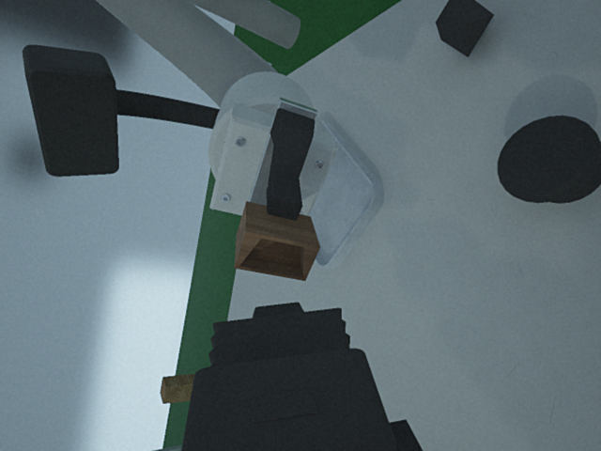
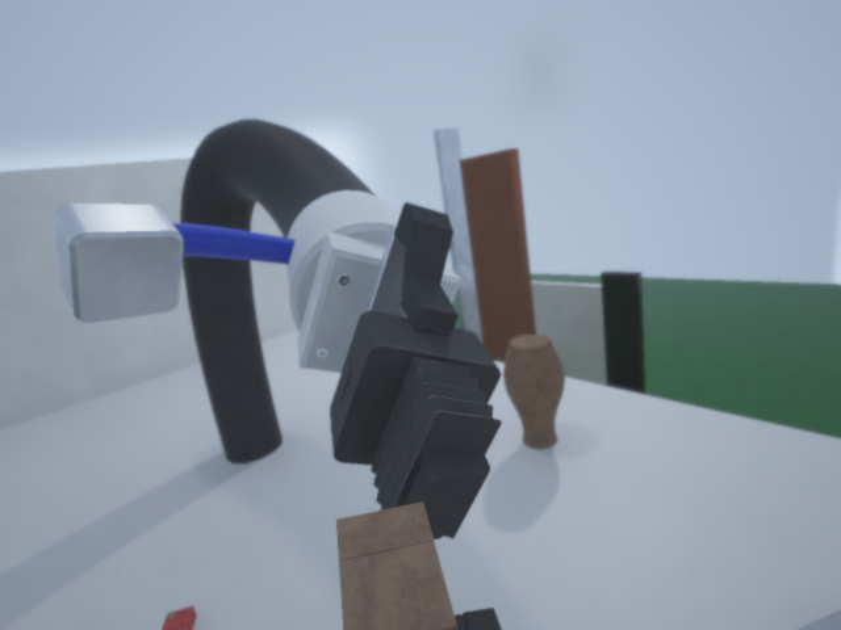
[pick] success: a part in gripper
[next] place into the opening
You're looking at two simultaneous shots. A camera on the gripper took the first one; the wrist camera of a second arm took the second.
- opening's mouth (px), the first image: (277,257)
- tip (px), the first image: (278,317)
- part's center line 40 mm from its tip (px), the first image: (287,426)
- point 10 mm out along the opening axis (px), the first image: (279,274)
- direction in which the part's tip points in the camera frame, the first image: [-0.12, -0.51, 0.85]
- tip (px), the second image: (447,505)
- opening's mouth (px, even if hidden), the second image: (385,556)
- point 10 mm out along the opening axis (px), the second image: (378,517)
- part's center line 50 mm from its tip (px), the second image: (407,386)
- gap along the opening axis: 13 mm
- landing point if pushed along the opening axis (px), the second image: (463,553)
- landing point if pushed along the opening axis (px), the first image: (276,292)

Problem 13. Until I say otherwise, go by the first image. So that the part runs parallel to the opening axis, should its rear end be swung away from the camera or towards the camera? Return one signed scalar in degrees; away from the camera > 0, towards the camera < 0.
1

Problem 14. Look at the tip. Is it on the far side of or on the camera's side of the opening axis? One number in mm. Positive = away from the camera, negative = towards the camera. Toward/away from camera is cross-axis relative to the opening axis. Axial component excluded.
18

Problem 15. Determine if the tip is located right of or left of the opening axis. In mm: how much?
left, 2 mm

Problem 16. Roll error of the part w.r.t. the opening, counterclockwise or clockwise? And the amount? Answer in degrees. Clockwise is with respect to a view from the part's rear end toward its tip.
counterclockwise, 21°

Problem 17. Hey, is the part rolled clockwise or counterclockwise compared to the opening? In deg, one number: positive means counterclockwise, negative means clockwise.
21
